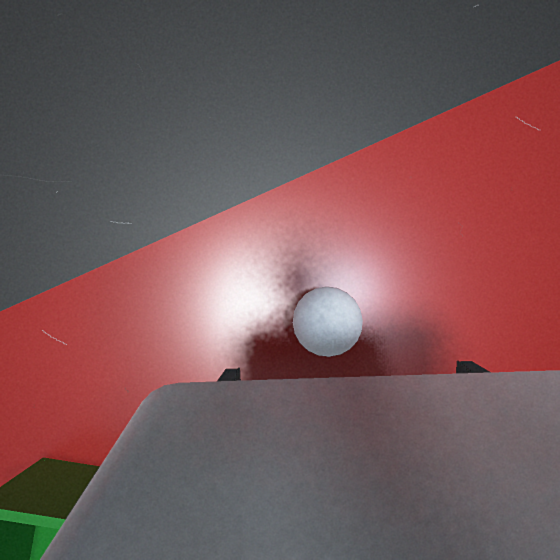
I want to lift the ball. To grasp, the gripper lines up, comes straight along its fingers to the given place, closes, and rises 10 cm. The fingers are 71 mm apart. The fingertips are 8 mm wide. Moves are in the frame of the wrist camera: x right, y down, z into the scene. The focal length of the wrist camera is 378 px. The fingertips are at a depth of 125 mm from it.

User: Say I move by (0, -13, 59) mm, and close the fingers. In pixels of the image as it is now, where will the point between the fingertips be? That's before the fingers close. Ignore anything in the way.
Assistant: (325, 317)

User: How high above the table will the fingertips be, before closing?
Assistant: 10 mm

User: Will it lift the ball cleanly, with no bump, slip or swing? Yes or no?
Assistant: Yes

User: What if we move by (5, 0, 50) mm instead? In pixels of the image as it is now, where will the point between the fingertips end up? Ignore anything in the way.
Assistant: (338, 348)

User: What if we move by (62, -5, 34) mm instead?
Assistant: (481, 343)

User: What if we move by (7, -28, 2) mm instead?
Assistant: (368, 290)

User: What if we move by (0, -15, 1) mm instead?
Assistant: (348, 331)

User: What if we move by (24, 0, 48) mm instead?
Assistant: (381, 348)

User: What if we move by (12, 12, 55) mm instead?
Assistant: (352, 370)
